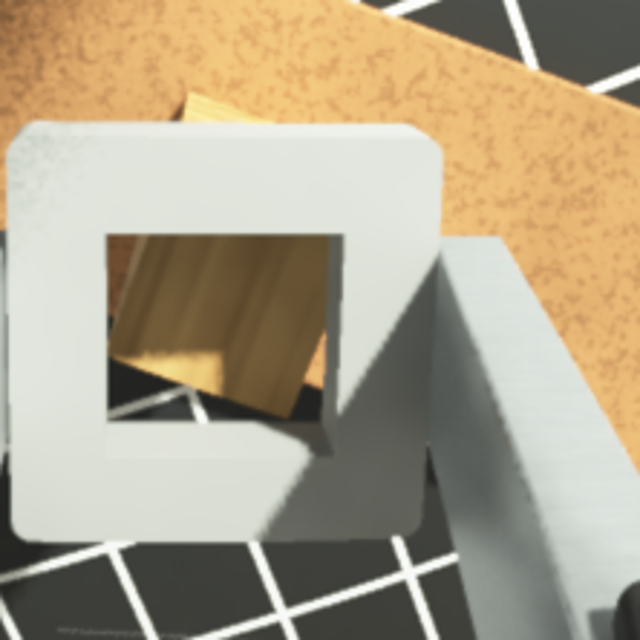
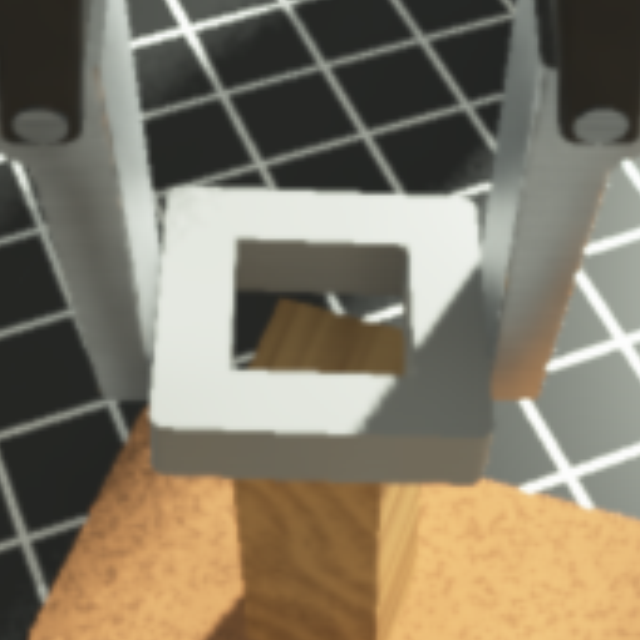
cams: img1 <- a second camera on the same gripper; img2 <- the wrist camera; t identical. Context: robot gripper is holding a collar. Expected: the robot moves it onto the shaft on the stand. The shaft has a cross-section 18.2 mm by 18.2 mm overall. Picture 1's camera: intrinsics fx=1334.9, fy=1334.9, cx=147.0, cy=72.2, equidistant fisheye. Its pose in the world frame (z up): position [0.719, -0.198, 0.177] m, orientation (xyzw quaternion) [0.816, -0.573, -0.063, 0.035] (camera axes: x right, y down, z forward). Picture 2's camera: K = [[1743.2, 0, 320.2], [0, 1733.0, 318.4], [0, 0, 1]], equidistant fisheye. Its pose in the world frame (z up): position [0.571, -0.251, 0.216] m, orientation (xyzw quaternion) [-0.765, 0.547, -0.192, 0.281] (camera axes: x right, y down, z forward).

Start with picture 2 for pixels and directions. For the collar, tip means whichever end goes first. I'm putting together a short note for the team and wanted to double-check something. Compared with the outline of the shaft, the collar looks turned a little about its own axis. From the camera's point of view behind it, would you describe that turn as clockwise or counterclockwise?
Counterclockwise

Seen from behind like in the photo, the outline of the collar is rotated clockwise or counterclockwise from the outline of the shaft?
counterclockwise

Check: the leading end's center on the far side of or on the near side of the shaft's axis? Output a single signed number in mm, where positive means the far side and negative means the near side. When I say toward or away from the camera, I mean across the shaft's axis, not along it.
-0.5

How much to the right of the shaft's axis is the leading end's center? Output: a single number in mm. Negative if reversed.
-1.2

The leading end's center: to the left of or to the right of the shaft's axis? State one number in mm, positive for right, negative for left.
-1.2

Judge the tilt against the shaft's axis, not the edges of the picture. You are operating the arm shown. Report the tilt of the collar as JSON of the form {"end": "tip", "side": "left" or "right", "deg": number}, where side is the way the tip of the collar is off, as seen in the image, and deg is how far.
{"end": "tip", "side": "left", "deg": 4}

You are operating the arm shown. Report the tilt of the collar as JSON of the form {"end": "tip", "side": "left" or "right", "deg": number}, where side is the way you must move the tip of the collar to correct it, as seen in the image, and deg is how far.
{"end": "tip", "side": "right", "deg": 4}
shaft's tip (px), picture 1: [230, 300]
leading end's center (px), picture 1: [216, 320]
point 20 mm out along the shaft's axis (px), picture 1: [230, 377]
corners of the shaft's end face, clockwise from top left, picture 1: [170, 175], [360, 243], [287, 419], [104, 355]
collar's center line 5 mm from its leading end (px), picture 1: [220, 336]
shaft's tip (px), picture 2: [329, 375]
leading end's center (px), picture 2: [318, 356]
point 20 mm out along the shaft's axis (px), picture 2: [327, 258]
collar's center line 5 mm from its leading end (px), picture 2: [320, 326]
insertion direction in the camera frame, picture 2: [0.01, 0.64, 0.77]
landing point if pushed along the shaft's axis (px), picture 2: [318, 379]
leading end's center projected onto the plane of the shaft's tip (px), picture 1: [217, 306]
